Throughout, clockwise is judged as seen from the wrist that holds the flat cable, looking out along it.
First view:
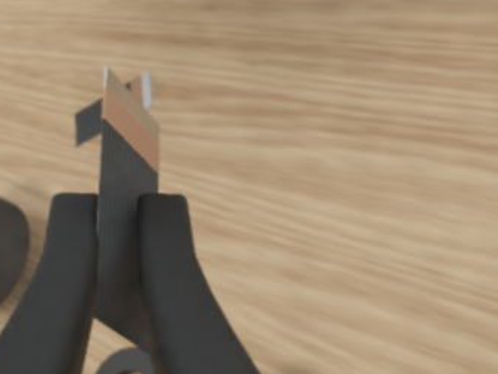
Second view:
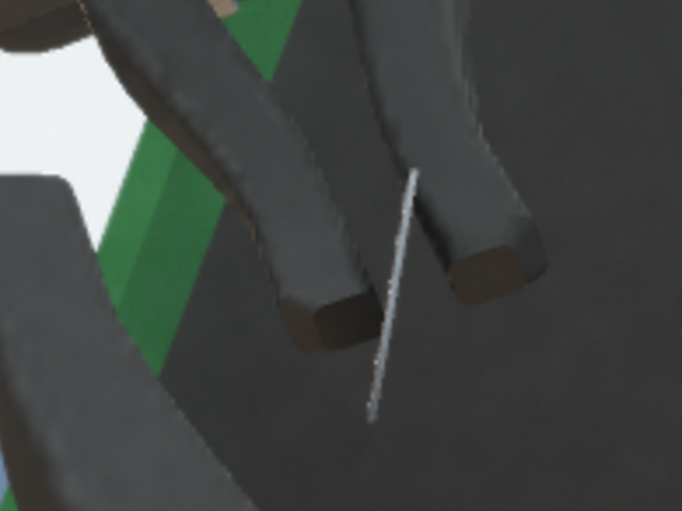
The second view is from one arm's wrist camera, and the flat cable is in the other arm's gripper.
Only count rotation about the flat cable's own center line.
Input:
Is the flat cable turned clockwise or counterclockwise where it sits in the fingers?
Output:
Counterclockwise
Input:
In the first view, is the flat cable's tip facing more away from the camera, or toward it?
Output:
Away
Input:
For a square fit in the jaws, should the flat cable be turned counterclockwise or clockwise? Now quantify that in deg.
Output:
30 degrees clockwise
